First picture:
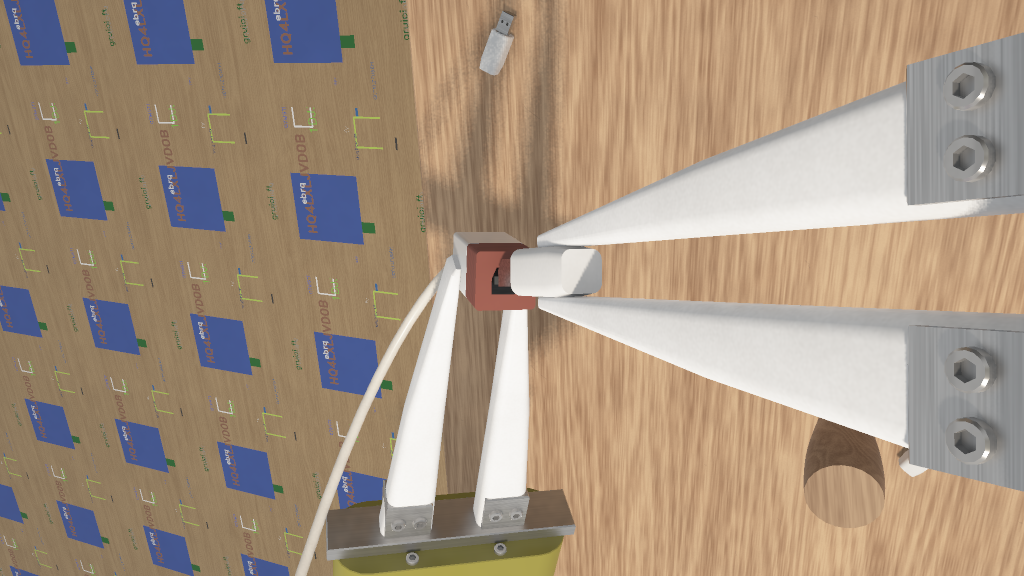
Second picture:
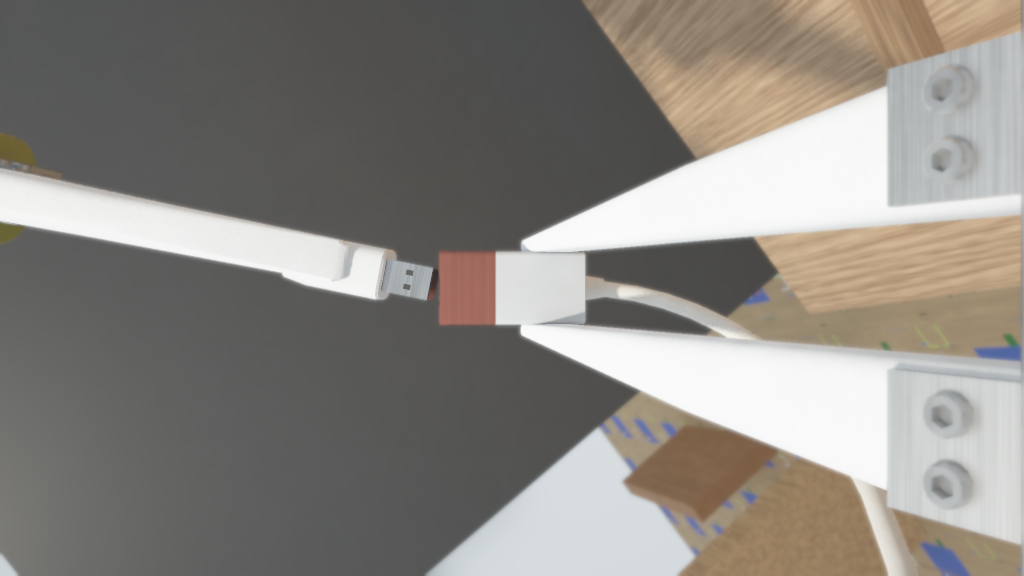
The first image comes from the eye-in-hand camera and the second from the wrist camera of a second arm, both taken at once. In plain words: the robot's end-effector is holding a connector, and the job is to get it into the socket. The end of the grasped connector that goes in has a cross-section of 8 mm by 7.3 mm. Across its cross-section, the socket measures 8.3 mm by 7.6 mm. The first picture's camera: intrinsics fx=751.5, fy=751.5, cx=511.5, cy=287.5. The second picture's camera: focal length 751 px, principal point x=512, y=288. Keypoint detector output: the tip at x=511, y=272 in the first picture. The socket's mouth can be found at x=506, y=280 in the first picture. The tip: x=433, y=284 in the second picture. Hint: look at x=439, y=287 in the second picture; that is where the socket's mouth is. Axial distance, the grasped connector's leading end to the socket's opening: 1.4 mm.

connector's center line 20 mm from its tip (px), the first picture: x=546, y=271
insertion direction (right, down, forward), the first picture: [-0.25, -0.22, 0.94]
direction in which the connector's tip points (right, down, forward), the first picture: [-0.44, -0.01, 0.90]
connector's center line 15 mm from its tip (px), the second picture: x=376, y=272
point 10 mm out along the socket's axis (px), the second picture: x=398, y=287
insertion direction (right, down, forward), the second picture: [0.99, 0.00, 0.10]
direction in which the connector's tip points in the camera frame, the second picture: [0.98, 0.19, -0.11]
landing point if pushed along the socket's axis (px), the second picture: x=439, y=284
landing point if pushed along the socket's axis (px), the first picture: x=509, y=271
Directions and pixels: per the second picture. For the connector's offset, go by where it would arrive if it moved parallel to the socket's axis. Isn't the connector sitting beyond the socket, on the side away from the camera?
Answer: Yes
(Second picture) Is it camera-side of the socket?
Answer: No.
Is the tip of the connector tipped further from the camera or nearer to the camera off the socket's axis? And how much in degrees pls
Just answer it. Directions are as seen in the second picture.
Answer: 12 deg nearer
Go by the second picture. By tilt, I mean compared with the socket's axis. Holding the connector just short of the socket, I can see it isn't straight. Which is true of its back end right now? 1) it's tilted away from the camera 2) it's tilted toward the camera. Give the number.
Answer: 1
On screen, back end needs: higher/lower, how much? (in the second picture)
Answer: Lower, 11°
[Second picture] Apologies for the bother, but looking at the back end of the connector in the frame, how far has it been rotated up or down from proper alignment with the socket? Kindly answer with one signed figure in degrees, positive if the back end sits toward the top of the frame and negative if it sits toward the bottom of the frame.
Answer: +11°
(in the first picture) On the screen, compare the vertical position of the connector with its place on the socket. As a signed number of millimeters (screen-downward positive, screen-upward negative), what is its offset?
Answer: -2.6 mm
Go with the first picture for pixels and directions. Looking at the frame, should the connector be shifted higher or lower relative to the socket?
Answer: Lower
